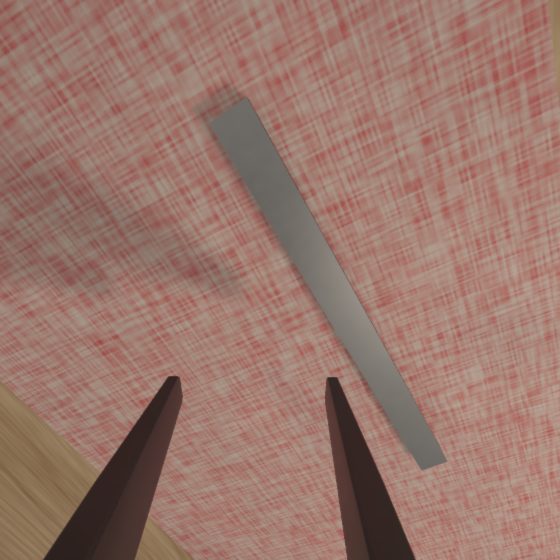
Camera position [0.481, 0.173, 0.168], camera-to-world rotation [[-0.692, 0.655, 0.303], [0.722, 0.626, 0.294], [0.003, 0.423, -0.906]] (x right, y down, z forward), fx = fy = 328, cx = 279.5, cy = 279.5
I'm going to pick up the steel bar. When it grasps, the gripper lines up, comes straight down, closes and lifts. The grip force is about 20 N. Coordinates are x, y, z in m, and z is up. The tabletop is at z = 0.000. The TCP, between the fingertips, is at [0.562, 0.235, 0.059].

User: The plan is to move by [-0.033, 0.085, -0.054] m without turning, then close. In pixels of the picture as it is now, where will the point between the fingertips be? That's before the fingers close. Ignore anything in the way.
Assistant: [395, 368]

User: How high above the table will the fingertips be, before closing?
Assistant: 0.005 m

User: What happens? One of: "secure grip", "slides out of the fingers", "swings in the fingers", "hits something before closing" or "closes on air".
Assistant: swings in the fingers
